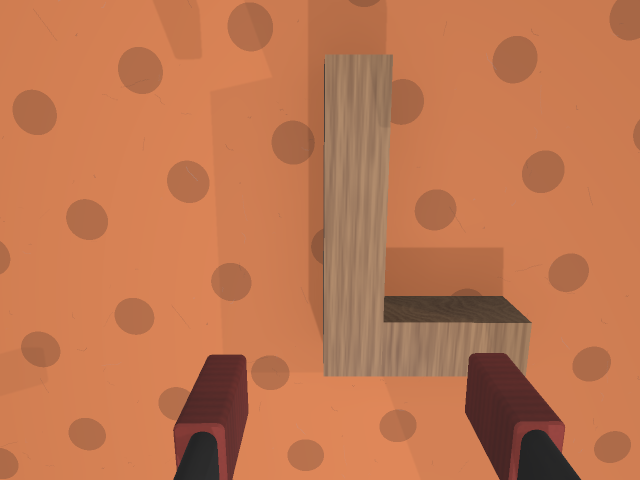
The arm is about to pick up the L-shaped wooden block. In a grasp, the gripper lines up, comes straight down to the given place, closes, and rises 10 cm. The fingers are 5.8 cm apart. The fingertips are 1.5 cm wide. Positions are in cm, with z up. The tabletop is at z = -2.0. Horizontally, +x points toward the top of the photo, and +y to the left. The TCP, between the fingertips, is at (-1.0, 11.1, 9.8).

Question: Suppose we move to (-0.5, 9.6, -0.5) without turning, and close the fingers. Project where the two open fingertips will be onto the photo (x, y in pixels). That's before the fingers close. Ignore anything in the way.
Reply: (311, 260) and (433, 260)

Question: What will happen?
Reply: It's held firmly, and lifts cleanly.

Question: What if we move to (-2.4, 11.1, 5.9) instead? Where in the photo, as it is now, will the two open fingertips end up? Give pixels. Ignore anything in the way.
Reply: (264, 364) and (430, 364)

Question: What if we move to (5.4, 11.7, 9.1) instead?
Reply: (218, 139) and (452, 138)

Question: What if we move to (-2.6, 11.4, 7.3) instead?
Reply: (250, 389) and (429, 388)
